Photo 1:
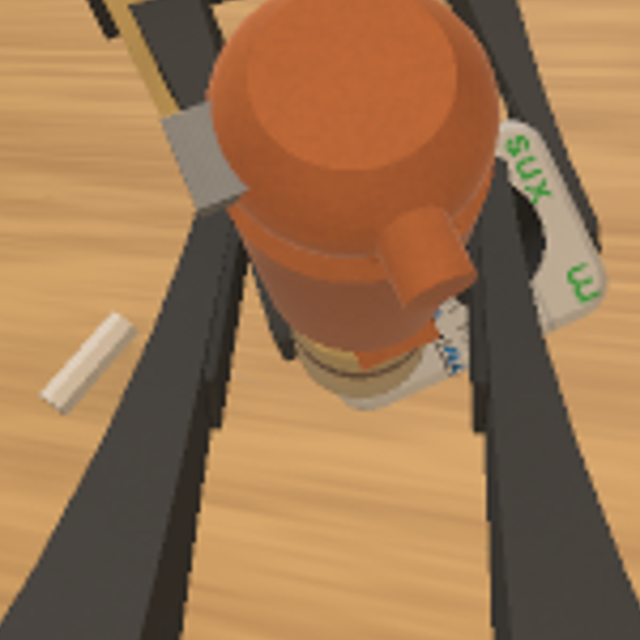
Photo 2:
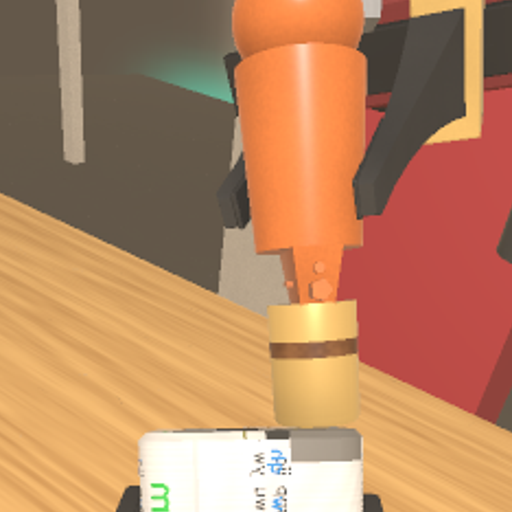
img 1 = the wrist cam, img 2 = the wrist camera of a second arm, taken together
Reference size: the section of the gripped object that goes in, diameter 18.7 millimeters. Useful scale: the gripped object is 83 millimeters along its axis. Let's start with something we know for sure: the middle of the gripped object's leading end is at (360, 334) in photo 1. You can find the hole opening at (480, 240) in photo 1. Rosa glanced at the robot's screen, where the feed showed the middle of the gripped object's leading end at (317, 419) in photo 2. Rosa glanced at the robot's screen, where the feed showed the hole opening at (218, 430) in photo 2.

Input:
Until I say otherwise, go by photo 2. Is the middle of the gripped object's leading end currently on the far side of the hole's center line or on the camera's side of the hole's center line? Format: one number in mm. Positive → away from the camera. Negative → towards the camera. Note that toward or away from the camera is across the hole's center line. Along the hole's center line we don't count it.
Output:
+7.2
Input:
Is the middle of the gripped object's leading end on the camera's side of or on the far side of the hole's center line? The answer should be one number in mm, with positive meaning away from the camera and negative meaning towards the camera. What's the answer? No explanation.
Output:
+7.2
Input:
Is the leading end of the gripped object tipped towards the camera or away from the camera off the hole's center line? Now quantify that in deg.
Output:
10 degrees away
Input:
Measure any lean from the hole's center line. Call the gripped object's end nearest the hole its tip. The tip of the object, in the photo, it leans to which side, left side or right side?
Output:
right
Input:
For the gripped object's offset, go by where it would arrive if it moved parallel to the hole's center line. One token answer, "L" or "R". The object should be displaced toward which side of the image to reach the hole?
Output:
L
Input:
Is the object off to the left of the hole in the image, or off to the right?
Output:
It's off to the right.
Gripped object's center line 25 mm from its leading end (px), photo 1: (359, 284)
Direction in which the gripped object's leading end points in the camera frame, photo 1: [-0.03, 0.39, 0.92]
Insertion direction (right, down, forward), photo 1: [-0.05, 0.21, 0.98]
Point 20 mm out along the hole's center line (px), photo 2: (216, 332)
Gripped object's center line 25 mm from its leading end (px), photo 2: (311, 301)
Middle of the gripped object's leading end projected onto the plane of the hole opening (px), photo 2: (317, 427)
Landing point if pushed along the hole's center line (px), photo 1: (360, 335)
